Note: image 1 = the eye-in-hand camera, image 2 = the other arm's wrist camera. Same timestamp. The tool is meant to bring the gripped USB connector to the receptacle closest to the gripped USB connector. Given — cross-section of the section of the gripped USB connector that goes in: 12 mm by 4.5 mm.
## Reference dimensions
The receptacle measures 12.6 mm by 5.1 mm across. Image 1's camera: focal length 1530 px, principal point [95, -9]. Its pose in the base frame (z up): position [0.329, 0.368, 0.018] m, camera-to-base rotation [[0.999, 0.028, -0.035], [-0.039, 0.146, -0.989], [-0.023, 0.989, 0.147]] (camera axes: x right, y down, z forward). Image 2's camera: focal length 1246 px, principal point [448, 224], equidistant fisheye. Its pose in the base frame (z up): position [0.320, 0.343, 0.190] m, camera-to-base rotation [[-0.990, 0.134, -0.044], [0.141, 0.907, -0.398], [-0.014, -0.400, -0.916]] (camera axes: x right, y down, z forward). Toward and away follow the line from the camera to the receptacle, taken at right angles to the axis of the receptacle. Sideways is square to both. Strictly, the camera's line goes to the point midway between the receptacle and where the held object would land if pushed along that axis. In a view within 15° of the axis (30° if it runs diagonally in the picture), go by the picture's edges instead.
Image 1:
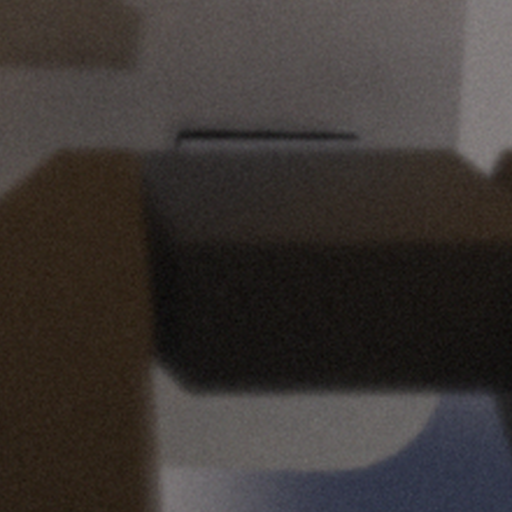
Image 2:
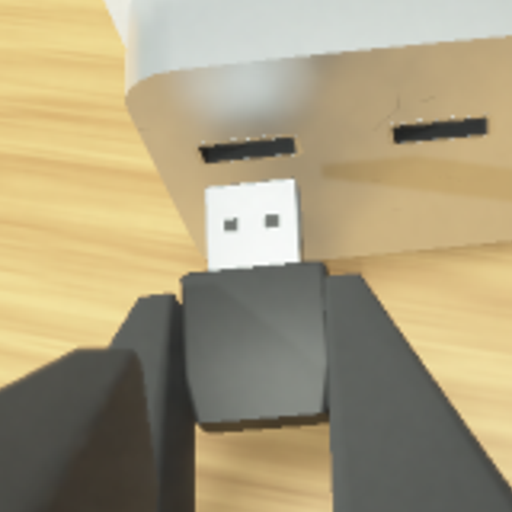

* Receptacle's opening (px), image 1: [267, 167]
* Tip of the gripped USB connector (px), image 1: [271, 173]
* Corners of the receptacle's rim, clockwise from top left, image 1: [176, 128], [360, 133], [357, 205], [174, 201]
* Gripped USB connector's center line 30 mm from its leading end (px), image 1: [353, 310]
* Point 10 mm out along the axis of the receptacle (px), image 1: [285, 209]
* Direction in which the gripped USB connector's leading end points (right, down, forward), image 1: [-0.01, -0.09, 1.00]
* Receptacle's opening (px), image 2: [247, 150]
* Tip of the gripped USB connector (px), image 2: [253, 188]
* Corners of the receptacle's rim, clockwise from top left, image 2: [197, 146], [292, 136], [297, 153], [204, 163]
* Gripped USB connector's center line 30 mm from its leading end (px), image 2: [264, 414]
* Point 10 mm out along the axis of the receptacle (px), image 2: [250, 219]
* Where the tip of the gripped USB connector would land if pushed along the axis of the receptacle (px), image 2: [251, 153]
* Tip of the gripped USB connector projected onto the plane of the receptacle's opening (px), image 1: [262, 153]
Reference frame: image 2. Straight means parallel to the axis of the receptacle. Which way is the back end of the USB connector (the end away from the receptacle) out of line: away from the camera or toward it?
Away from the camera
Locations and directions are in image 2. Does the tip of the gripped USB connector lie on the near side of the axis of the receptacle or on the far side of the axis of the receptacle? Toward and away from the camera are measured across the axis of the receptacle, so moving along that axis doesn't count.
Far side
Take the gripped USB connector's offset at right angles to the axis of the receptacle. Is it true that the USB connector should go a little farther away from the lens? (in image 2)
No
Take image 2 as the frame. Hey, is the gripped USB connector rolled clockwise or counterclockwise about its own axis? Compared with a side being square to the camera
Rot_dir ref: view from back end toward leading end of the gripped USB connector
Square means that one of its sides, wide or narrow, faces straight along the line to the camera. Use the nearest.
Counterclockwise
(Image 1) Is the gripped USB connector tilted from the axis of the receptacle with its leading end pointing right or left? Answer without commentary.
Left
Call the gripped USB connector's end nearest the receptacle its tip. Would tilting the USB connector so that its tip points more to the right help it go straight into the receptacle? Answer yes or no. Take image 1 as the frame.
yes
